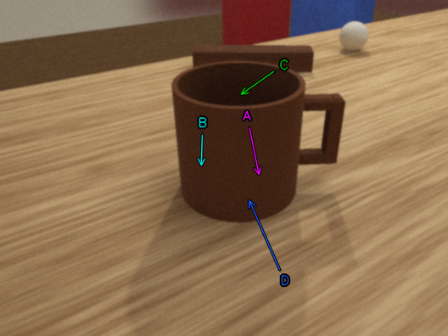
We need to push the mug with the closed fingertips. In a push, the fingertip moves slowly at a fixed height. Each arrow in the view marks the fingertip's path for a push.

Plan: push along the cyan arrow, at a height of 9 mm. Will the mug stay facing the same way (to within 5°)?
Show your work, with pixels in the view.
The push goes from (202, 134) to (201, 165).
In the view, it goes mostly down.
The center of mass is at (246, 145). Projected to the push's height, it's at (246, 174).
The push's line passes left of the center of mass.
Pushing down, left of the center of mass, turns it counterclockwise.
Answer: No.
